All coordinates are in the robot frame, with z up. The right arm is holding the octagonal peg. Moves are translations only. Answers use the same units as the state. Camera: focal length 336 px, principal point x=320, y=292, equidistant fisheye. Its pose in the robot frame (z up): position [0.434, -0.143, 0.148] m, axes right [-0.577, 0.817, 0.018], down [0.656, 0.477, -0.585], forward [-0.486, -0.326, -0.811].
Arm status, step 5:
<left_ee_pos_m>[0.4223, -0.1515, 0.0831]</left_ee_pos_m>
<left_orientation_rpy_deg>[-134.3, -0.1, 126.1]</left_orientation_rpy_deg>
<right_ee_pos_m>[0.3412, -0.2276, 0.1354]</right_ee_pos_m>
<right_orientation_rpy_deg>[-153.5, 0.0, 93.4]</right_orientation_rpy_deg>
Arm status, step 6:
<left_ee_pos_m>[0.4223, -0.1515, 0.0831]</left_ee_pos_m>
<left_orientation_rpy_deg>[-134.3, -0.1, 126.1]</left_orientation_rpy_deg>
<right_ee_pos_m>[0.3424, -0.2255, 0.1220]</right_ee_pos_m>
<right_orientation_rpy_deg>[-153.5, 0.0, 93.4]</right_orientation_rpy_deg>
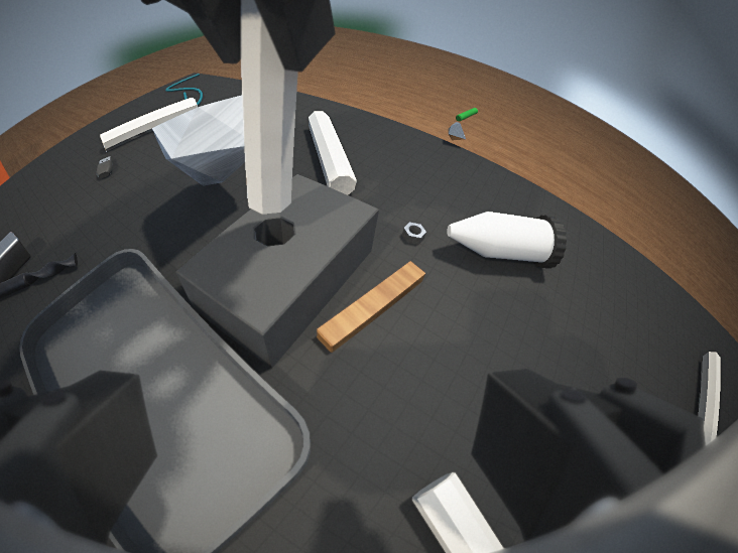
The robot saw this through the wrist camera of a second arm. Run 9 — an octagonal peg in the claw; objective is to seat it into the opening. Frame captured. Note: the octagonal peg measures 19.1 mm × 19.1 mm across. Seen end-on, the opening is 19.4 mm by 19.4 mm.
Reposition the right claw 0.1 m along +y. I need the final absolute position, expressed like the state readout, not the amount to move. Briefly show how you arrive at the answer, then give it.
Now at [0.3424, -0.2255, 0.1220]
Move by [0.0000, 0.1000, 0.0000]
x: 0.3424 + 0.0000 = 0.3424
y: -0.2255 + 0.1000 = -0.1255
z: 0.1220 + 0.0000 = 0.1220
Answer: [0.3424, -0.1255, 0.1220]
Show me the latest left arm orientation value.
[-134.3, -0.1, 126.1]
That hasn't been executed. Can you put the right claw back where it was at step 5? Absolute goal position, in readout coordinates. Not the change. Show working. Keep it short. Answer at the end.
Now at [0.3424, -0.2255, 0.1220]
Move by [-0.0012, -0.0021, 0.0134]
x: 0.3424 - 0.0012 = 0.3412
y: -0.2255 - 0.0021 = -0.2276
z: 0.1220 + 0.0134 = 0.1354
Answer: [0.3412, -0.2276, 0.1354]
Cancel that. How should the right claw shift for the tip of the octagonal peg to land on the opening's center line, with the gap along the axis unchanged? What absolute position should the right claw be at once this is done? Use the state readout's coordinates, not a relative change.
[0.3424, -0.2241, 0.1220]
